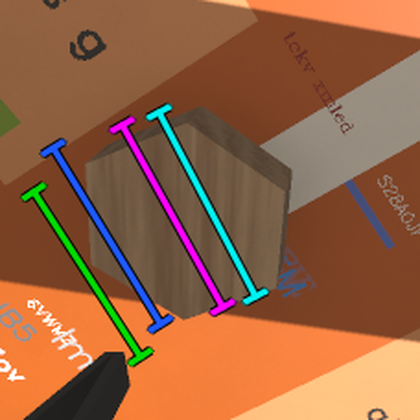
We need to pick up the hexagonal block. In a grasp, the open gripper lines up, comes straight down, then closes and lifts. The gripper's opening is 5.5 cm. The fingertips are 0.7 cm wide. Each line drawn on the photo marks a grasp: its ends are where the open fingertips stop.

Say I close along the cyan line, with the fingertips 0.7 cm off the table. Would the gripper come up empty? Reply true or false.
false
